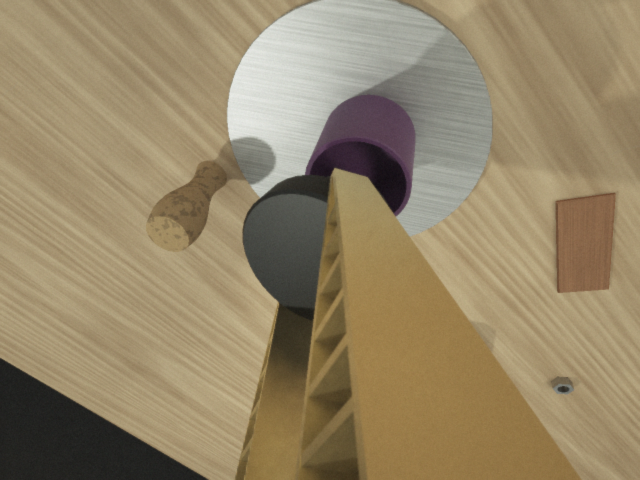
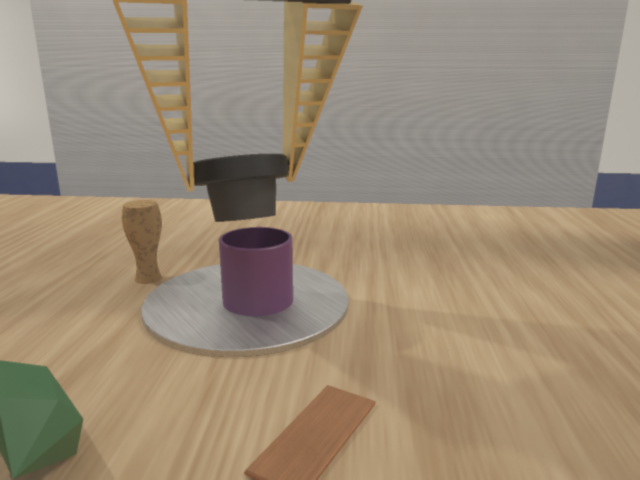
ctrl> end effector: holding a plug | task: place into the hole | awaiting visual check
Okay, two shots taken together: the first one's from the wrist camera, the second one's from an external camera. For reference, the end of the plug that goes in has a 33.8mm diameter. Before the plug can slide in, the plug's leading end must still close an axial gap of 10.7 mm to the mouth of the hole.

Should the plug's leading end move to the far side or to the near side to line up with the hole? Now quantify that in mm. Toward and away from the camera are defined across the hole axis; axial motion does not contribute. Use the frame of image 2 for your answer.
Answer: far side, 2.0 mm

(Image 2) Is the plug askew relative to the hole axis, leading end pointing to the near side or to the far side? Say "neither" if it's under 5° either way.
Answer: near side

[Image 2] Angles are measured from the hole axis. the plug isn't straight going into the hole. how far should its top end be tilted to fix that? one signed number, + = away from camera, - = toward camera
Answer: -14°

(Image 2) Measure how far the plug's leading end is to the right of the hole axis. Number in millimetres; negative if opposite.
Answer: -4.7

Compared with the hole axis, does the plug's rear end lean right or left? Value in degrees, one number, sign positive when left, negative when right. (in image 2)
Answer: +4

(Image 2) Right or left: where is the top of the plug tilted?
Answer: left
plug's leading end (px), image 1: x=348, y=215
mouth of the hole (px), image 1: x=356, y=186
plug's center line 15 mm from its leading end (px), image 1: x=330, y=238
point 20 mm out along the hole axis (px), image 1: x=347, y=220
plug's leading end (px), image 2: x=245, y=218
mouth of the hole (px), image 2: x=255, y=237
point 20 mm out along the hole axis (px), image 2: x=254, y=199
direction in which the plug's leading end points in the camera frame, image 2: [0.10, 0.99, 0.09]
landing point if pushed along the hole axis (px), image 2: x=246, y=238
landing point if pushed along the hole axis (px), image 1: x=353, y=197
